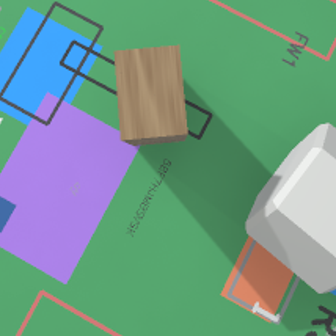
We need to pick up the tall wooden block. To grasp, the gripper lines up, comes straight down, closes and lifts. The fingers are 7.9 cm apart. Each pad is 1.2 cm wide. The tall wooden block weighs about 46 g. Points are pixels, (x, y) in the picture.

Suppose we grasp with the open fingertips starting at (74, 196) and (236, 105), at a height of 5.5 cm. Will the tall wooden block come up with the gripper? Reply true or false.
false
